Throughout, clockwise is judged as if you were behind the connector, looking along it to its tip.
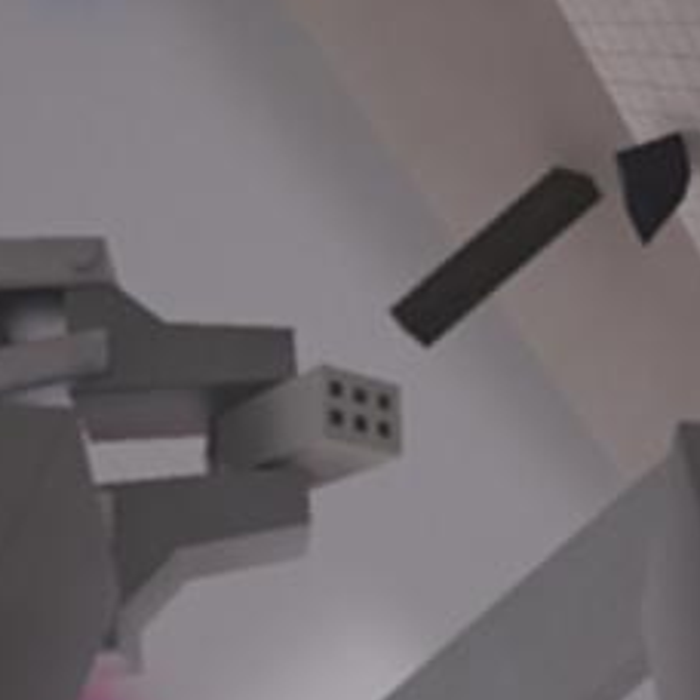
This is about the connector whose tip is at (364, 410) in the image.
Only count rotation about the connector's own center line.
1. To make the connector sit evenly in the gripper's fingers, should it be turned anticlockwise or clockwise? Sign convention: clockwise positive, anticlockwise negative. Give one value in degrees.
4
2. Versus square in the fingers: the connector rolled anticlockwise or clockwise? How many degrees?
anticlockwise, 4°
